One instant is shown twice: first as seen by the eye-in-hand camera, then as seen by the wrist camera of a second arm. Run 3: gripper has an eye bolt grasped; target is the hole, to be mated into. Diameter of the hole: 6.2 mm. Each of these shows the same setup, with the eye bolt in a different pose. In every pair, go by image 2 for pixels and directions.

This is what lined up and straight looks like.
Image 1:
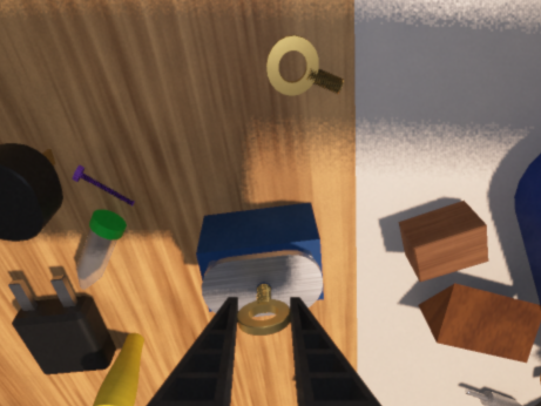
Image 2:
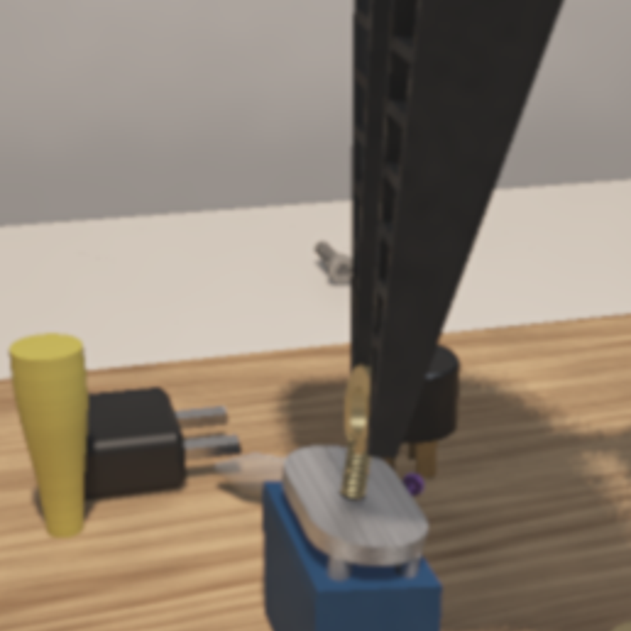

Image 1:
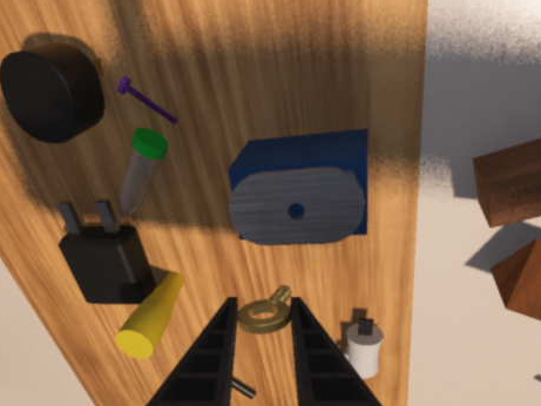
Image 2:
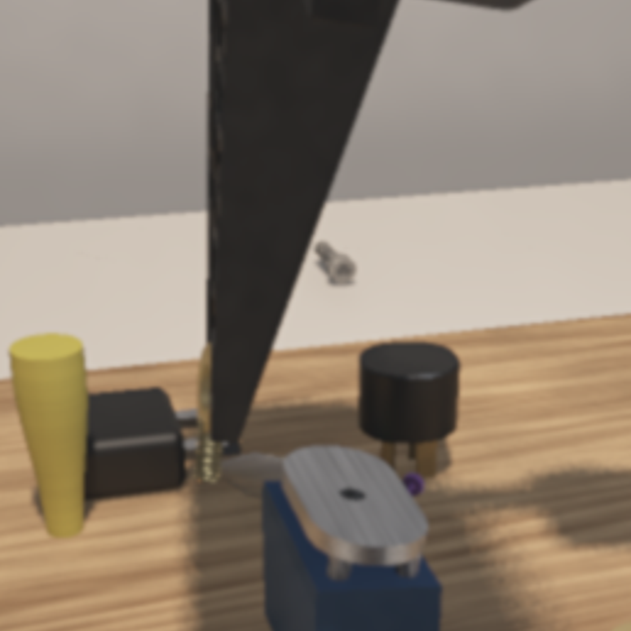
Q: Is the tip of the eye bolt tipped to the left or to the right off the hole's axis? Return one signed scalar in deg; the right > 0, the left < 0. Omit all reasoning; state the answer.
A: 2

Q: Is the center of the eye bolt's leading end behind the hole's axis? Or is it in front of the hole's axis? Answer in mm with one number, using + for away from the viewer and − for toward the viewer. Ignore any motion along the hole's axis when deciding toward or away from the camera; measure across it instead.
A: -2.6

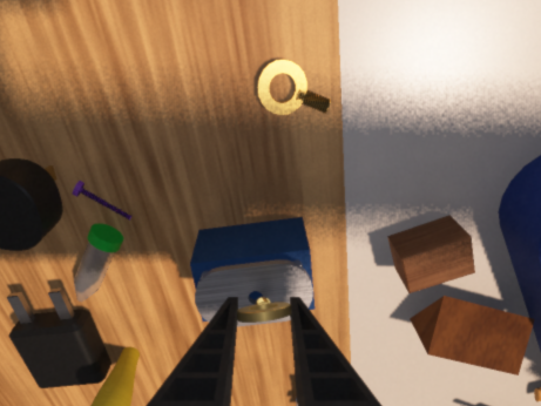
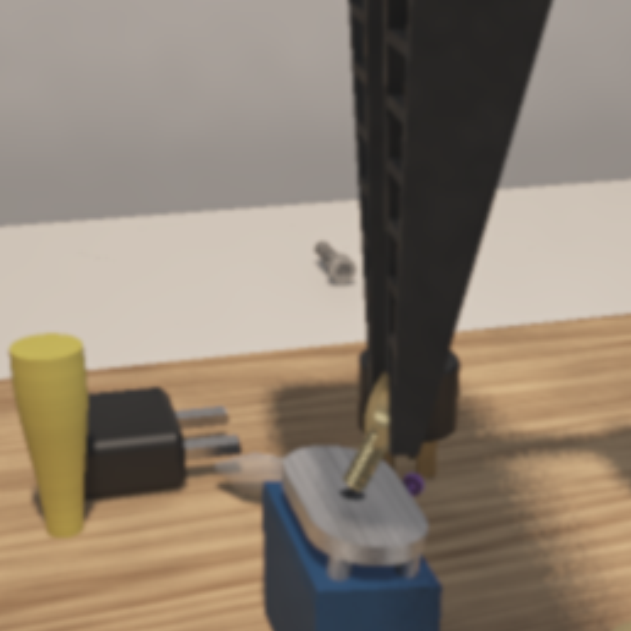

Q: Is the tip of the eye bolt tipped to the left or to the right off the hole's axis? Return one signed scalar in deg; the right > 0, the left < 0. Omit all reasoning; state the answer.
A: -18

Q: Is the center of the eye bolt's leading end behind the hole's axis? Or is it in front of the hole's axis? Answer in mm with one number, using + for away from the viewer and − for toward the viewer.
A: -3.4

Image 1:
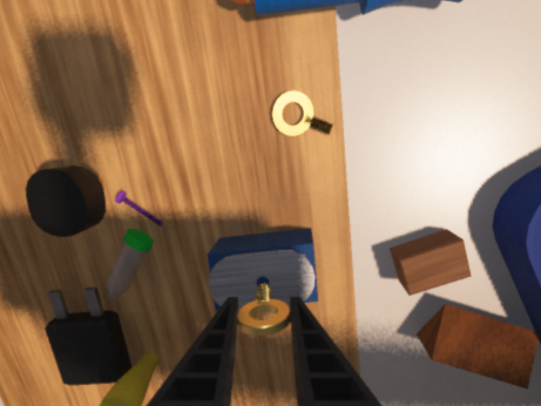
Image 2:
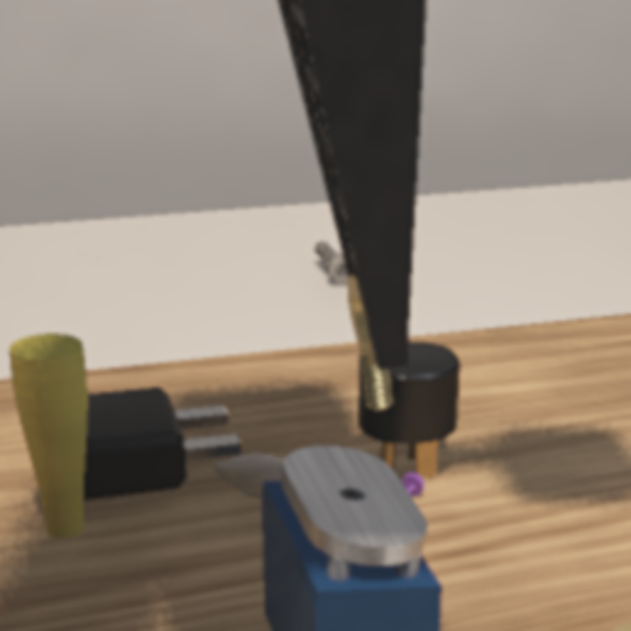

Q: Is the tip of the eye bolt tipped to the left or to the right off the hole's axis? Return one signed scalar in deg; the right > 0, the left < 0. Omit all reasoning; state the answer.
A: 14

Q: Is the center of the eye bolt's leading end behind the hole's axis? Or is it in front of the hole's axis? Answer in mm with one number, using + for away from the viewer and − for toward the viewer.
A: -2.0
